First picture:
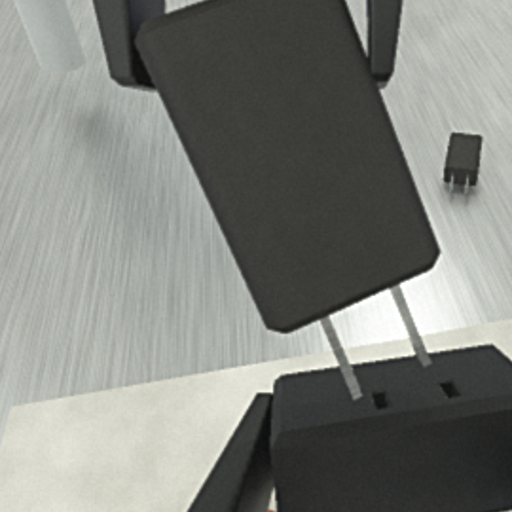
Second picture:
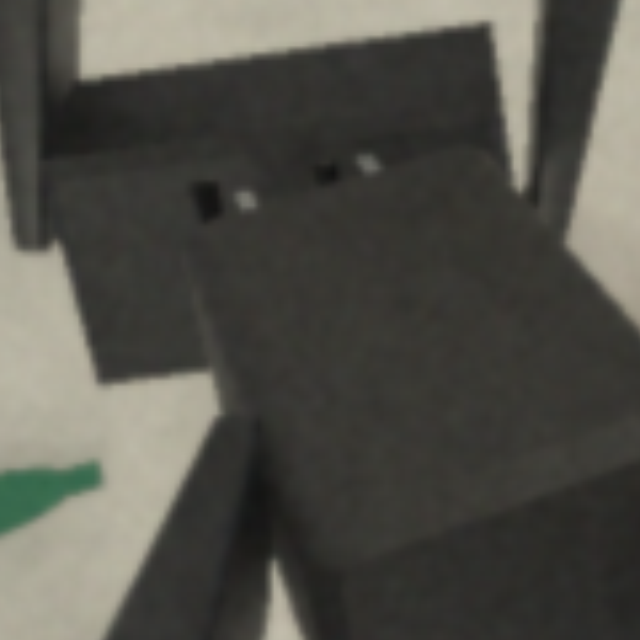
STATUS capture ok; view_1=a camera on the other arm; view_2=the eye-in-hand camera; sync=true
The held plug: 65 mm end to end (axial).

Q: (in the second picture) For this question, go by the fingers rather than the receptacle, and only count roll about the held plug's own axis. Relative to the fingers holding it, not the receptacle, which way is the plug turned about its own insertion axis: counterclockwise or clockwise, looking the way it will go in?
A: Counterclockwise
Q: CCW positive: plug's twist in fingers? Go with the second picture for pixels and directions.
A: +9°
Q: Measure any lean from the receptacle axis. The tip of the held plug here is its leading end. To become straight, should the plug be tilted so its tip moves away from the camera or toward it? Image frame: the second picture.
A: It should be tilted so its tip moves toward the camera.
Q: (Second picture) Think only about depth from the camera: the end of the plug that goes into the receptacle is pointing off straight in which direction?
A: Away from the camera
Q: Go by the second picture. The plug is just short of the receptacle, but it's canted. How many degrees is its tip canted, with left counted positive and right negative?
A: +16°
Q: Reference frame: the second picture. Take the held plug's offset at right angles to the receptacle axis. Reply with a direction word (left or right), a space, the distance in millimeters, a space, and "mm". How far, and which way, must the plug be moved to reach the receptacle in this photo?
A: left 3.8 mm
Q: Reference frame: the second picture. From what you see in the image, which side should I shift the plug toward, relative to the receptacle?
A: The left
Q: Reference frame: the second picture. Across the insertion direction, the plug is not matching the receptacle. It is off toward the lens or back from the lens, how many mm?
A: Toward the lens, 4.1 mm.
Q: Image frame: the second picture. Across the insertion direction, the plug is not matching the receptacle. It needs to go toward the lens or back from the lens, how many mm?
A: Back from the lens, 4.1 mm.
